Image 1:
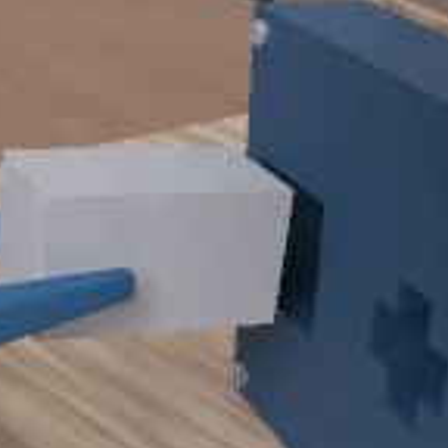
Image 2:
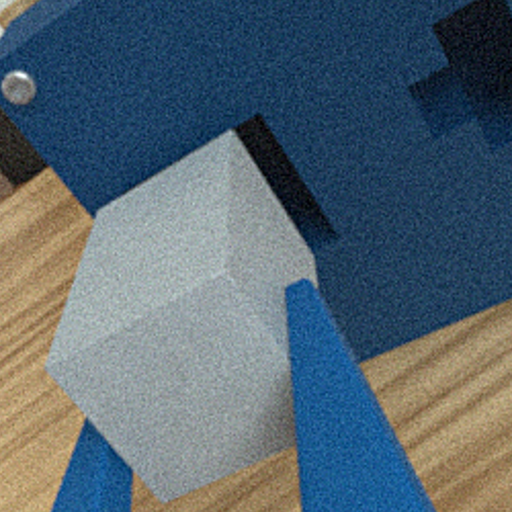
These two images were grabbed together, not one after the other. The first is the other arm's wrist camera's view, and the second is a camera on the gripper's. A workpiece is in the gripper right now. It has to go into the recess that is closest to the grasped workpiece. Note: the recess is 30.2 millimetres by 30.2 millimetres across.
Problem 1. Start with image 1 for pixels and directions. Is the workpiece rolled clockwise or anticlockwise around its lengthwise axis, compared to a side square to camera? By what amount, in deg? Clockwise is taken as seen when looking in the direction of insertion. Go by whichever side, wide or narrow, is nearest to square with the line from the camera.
22° clockwise

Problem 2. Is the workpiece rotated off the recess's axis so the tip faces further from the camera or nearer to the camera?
further

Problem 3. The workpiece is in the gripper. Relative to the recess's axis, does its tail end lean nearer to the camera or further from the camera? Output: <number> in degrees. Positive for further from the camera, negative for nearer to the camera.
-5

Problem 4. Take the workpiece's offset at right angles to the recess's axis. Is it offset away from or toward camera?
Away

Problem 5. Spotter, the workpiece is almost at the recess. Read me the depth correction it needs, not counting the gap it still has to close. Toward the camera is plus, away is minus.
+2 mm

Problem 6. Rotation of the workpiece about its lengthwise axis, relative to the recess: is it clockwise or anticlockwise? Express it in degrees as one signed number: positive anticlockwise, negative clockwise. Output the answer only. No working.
0

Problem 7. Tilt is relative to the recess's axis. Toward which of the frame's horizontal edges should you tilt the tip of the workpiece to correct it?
Toward the top edge

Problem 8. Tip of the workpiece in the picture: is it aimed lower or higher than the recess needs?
lower

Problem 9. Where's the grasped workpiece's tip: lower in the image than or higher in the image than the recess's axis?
higher

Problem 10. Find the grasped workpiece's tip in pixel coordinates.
(251, 231)

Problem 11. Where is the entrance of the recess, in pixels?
(286, 246)

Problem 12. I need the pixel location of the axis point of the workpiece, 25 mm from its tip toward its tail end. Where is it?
(141, 236)

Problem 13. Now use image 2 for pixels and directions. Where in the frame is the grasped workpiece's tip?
(206, 233)

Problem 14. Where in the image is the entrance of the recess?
(231, 216)

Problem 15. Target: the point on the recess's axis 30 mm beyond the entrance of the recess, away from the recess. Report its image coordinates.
(228, 311)

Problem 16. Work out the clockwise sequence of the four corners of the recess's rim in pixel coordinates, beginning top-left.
(120, 194), (259, 112), (340, 238), (207, 304)

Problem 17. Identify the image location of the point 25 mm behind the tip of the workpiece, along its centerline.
(199, 302)

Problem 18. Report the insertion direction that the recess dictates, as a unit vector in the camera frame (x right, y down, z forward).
[0.08, -0.64, 0.76]

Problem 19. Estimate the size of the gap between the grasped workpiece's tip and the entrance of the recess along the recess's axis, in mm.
6

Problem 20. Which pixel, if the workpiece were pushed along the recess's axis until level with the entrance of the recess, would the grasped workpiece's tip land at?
(207, 215)

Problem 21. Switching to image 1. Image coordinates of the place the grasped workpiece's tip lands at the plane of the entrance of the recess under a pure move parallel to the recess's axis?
(279, 229)

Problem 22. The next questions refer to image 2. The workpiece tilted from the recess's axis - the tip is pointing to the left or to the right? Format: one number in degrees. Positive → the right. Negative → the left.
0
